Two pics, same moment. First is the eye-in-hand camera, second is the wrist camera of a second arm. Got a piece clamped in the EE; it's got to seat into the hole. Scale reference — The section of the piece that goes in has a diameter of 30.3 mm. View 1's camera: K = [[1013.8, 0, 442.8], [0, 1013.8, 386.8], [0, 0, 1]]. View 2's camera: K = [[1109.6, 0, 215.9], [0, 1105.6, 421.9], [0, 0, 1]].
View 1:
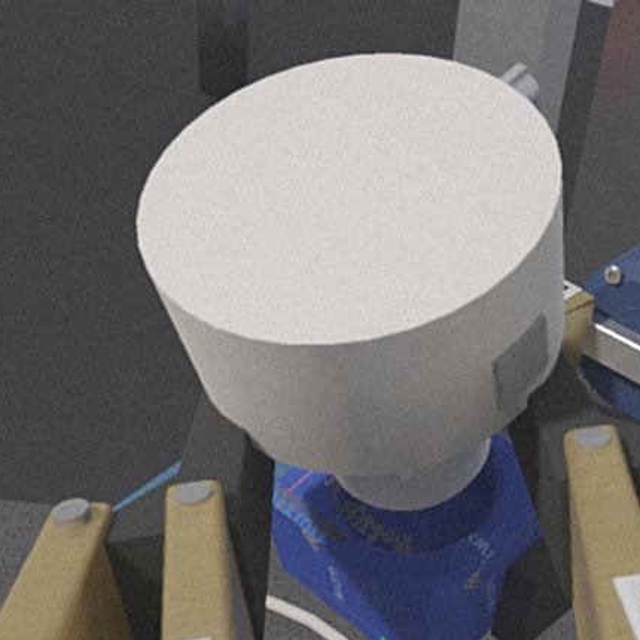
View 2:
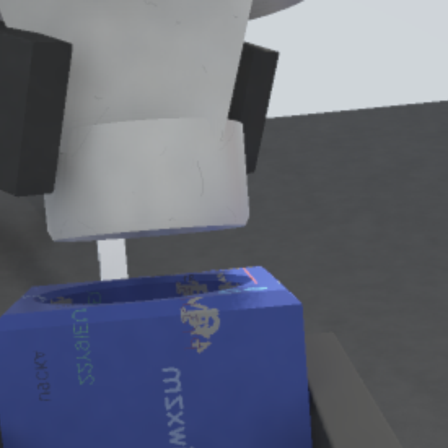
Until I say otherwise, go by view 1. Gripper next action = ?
Swing the piece's tail end 4° right and 3° farther from the camera, pivoting on its tip. Shift the piece 0.0023 m closer to the camera. Then push it straight in.
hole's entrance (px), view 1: [415, 479]
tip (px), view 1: [409, 443]
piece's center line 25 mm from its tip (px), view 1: [389, 358]
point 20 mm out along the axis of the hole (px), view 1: [407, 411]
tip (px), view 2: [149, 233]
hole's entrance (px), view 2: [143, 288]
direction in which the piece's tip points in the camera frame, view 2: [0.08, 0.99, 0.14]
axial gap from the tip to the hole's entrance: 0.0082 m
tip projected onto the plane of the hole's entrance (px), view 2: [155, 288]
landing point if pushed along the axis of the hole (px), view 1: [412, 470]
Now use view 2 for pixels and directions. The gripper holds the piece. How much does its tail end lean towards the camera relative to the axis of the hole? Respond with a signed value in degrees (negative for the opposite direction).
-5
